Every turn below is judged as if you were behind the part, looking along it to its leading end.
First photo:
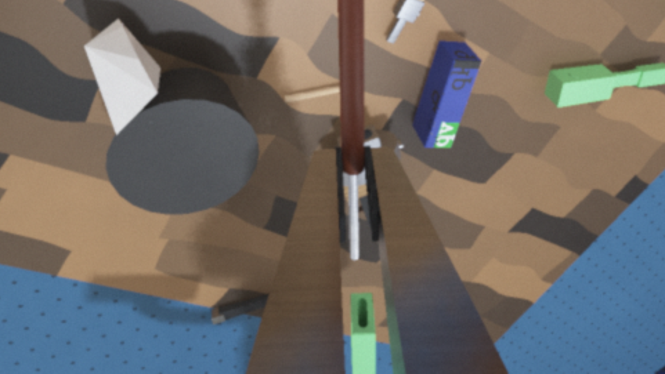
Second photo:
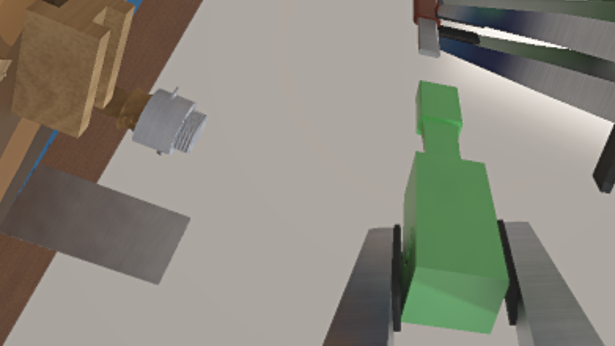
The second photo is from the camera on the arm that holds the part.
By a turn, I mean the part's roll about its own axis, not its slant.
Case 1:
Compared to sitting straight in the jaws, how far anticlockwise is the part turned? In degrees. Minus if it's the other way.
-14.6
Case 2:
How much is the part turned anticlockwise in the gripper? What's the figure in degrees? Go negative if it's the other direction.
-14.6
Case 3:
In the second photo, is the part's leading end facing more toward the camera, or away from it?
Away
